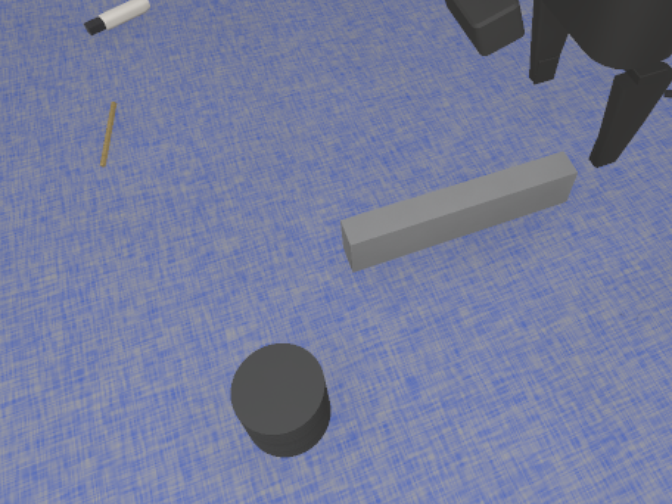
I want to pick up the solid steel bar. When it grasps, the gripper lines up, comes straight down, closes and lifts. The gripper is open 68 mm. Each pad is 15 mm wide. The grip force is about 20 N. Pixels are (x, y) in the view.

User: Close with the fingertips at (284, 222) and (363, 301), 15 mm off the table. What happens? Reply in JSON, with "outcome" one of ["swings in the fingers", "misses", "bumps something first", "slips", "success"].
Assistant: {"outcome": "misses"}
